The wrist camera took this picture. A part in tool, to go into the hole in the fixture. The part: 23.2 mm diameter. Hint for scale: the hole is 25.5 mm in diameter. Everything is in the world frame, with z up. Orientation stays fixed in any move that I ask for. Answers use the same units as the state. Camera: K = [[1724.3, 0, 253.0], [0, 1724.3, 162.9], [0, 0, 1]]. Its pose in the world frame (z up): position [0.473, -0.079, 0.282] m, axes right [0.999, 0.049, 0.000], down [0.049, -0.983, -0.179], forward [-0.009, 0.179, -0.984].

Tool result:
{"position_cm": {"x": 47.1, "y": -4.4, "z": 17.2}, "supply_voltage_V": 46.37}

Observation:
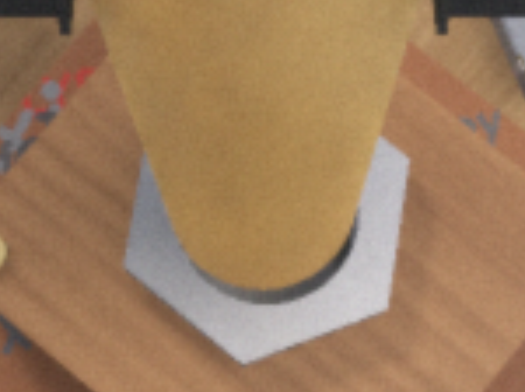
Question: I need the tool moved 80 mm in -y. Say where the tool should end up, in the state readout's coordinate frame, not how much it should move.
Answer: {"x": 47.1, "y": -12.4, "z": 17.2}
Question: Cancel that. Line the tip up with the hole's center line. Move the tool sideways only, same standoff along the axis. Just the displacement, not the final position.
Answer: {"x": 0.1, "y": 0.2, "z": 0.0}
